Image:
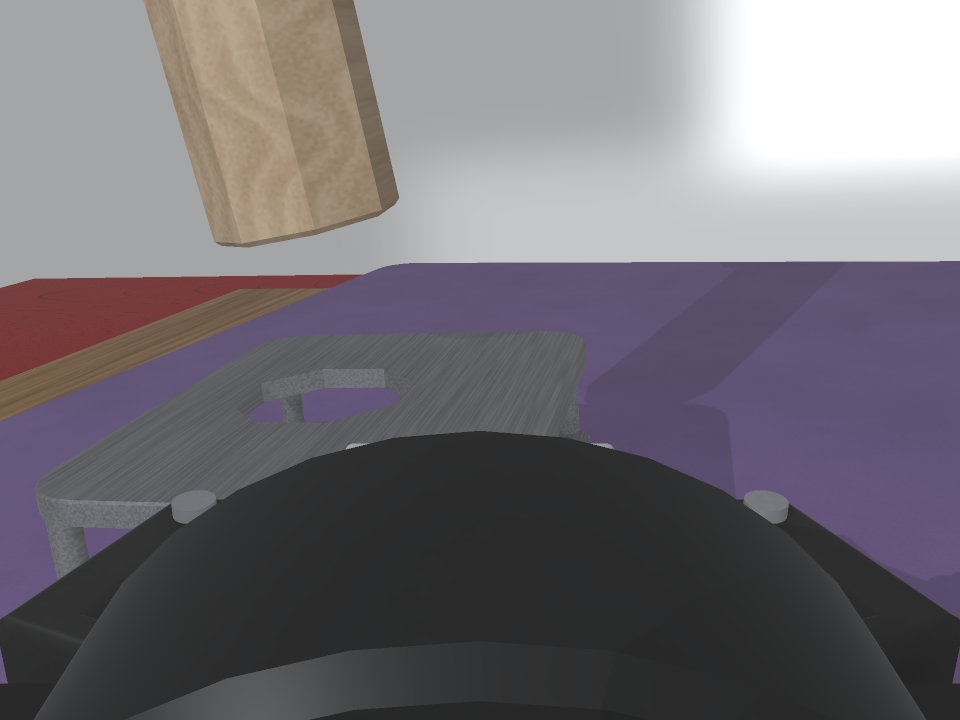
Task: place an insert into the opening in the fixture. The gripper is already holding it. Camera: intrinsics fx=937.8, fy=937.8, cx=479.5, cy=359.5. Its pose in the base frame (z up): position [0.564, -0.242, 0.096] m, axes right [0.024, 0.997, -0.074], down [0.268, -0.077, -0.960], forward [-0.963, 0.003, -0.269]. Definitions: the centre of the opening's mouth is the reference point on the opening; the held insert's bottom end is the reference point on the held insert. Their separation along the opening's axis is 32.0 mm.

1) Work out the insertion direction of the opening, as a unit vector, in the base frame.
[0.00, 0.00, -1.00]
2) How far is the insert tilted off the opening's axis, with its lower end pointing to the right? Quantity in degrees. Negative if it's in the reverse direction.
7.7
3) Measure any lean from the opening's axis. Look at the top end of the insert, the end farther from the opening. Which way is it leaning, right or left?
Left
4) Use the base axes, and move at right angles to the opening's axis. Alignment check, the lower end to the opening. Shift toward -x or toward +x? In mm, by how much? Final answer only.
-x, 1.2 mm
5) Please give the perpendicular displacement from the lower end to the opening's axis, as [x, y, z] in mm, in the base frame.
[-1.2, -1.4, 0.0]
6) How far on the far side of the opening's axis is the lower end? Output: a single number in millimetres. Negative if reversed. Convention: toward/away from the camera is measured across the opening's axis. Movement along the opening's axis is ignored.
-1.5
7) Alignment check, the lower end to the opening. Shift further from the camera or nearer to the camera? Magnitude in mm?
further, 1.5 mm
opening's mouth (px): (323, 393)
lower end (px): (309, 224)
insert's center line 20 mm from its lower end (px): (280, 111)
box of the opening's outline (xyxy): [234, 368, 411, 422]
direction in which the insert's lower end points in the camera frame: [0.20, 0.94, 0.29]
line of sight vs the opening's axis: 73.3°
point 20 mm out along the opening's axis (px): (311, 289)
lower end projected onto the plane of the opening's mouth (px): (330, 394)
